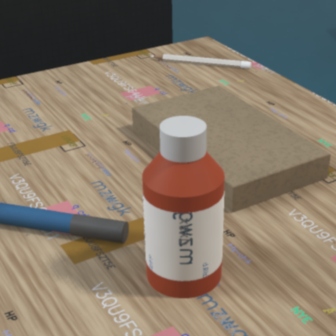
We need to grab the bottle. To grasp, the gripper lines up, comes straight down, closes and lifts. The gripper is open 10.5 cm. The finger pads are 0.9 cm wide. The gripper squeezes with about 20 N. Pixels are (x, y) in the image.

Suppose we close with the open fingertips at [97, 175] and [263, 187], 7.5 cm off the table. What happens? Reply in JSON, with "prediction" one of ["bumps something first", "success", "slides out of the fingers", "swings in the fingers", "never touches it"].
{"prediction": "success"}
